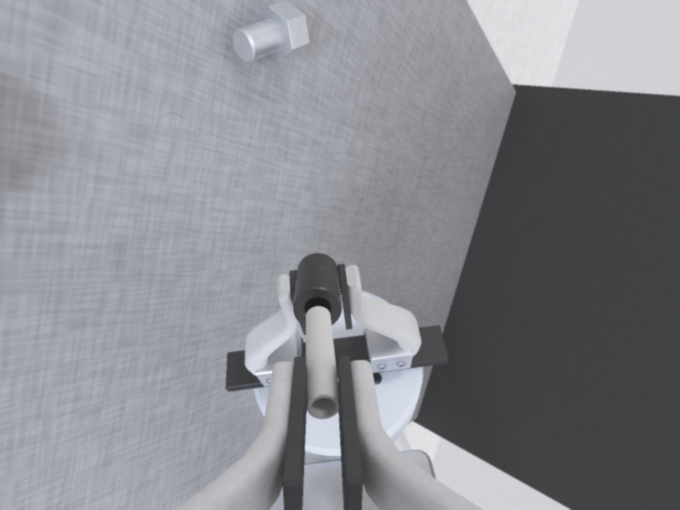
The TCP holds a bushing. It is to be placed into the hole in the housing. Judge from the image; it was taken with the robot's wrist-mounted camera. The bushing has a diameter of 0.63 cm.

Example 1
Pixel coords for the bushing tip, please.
(318, 316)
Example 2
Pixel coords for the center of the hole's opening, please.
(317, 309)
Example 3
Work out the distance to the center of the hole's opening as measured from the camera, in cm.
11.2 cm
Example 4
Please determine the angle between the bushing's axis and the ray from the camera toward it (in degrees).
33°
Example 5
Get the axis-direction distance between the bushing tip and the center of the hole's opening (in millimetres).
6.5 mm
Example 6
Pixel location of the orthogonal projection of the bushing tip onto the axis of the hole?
(317, 322)
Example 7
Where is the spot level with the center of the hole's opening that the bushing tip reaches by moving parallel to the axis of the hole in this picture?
(318, 304)
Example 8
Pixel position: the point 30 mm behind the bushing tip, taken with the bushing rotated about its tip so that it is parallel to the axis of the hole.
(318, 402)
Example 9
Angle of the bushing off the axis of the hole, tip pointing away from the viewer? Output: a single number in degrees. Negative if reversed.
-1
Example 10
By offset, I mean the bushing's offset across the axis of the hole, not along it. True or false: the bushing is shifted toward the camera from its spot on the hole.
True
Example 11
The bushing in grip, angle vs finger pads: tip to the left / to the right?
left
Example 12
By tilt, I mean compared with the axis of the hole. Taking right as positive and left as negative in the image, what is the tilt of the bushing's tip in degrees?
-2°
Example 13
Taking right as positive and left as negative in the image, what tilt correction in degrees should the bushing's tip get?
2°
